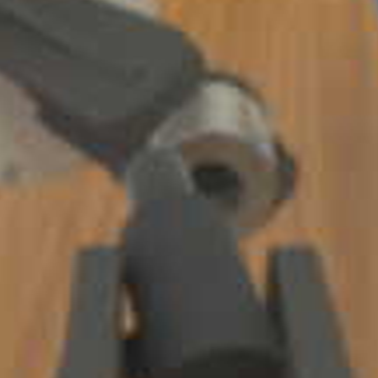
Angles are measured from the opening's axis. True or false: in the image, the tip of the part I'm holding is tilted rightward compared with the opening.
False
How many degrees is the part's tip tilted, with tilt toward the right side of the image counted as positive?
-10°
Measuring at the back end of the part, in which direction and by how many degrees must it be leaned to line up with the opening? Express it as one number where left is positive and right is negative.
+10°
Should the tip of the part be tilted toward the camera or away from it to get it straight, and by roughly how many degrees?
Away from the camera, 5°
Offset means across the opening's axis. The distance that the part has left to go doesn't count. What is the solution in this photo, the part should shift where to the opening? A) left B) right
B
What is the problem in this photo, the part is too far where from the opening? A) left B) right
A
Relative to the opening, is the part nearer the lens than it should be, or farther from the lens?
Nearer
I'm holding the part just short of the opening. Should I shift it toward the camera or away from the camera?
I should shift it away from the camera.
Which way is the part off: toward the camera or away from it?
Toward the camera, 4.5 mm.
